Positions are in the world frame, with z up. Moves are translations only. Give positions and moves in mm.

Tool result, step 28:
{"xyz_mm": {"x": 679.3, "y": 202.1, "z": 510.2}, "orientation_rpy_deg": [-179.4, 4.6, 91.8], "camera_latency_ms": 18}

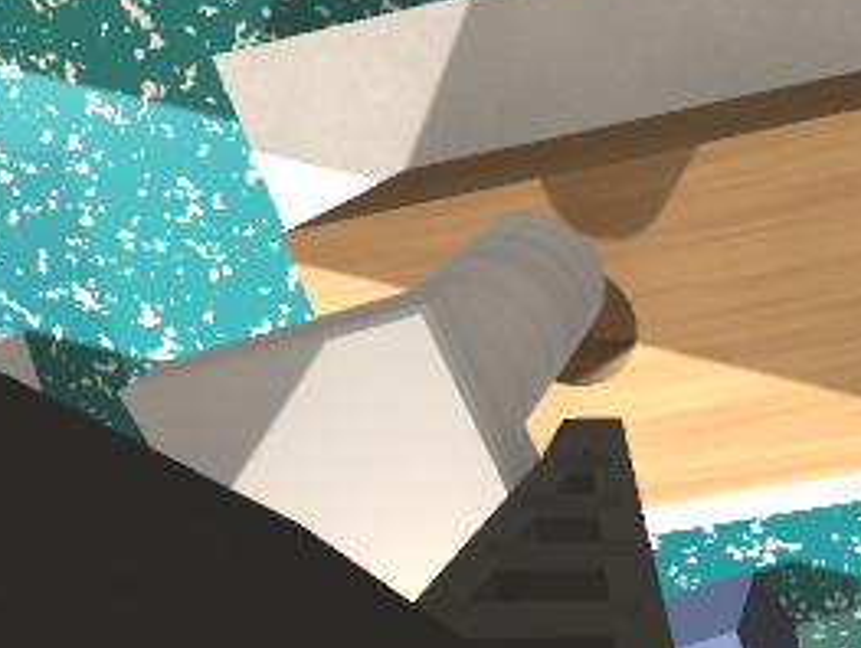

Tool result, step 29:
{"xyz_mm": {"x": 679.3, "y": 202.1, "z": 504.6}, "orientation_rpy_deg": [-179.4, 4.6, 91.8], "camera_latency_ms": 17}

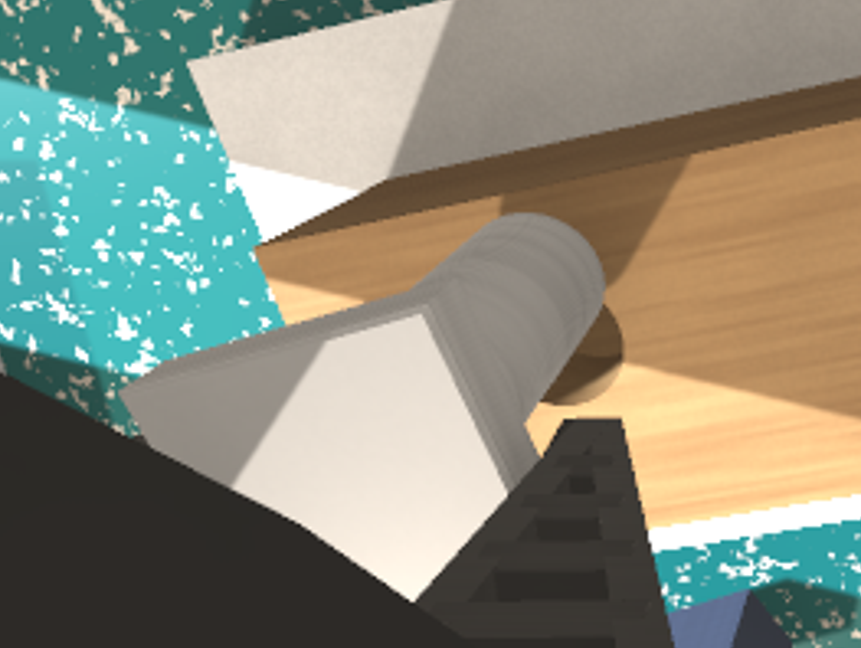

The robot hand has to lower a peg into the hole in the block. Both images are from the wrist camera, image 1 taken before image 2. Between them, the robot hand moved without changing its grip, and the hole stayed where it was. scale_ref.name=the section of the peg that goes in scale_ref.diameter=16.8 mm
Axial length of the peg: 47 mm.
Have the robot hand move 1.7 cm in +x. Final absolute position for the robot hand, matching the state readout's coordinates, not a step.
{"x": 696.3, "y": 202.1, "z": 504.6}

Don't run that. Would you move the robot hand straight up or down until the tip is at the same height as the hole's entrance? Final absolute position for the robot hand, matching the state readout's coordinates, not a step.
{"x": 679.3, "y": 202.1, "z": 501.3}

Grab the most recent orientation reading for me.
[-179.4, 4.6, 91.8]
